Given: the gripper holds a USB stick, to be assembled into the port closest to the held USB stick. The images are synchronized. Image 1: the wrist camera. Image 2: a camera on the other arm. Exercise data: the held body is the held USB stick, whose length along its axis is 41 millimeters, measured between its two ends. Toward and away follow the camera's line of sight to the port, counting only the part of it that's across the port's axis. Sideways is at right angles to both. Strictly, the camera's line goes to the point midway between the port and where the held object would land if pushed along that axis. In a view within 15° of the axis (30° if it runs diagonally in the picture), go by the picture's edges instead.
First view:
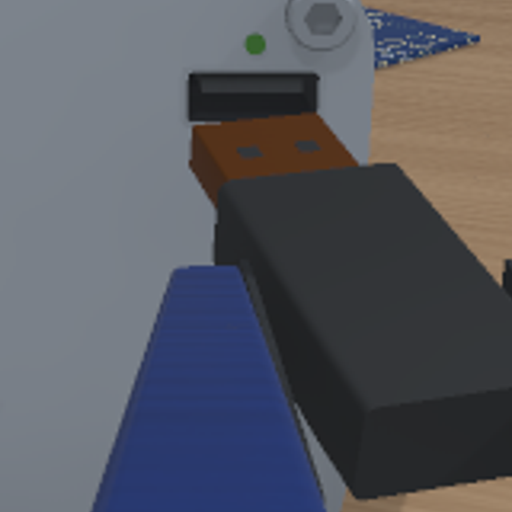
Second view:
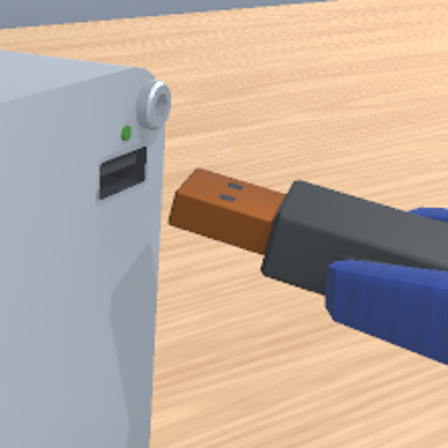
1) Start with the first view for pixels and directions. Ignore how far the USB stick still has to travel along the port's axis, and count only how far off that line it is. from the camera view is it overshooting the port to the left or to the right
to the left

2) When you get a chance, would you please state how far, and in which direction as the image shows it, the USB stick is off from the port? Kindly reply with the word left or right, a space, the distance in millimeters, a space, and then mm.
left 1 mm

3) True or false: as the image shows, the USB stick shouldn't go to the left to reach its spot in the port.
True

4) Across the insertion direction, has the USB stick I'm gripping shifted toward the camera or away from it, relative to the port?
It has shifted away from the camera.

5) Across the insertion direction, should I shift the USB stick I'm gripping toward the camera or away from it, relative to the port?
I should shift it toward the camera.

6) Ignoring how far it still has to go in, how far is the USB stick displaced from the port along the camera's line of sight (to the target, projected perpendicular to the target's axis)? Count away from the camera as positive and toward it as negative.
+1 mm

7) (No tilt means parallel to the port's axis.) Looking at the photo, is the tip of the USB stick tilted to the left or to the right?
To the left.

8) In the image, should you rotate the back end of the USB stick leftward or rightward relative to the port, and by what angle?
Leftward, 8°

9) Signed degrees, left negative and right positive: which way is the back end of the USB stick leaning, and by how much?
+8°

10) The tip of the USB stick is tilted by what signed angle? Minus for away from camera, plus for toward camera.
+16°

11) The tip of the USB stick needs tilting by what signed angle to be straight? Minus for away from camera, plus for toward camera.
-16°
